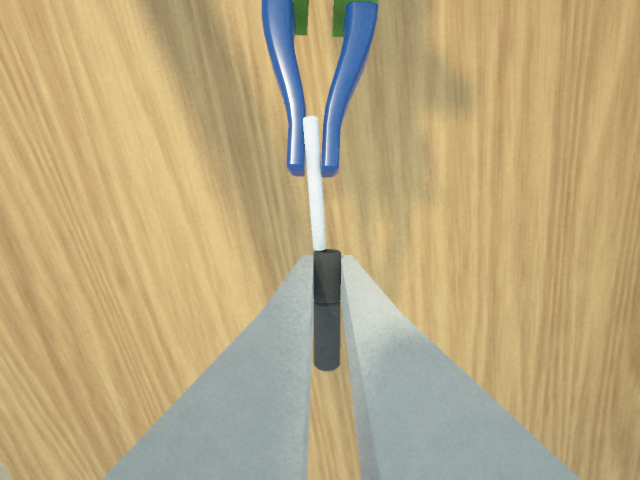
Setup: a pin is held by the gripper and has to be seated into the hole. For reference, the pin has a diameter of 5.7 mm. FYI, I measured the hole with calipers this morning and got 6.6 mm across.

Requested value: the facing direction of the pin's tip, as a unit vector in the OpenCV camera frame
[0.06, 0.88, 0.47]
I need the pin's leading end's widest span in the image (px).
10 px
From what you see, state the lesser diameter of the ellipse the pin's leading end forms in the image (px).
5 px
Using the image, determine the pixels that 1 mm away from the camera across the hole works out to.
0.4
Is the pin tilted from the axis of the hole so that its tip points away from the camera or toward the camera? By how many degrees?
away, 19 deg
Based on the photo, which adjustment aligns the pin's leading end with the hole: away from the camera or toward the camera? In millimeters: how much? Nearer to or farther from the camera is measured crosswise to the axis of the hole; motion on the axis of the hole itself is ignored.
Hard to tell from this view: probably between 9.0 mm toward and 2.0 mm away. I'd look again from closer, or from another side.
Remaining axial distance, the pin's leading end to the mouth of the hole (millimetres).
0.9 mm
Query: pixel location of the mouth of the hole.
(327,251)
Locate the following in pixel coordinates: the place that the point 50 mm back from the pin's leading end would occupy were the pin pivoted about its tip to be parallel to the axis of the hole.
(319,131)
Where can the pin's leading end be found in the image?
(319,248)
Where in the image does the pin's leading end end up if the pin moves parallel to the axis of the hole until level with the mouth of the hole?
(319,250)
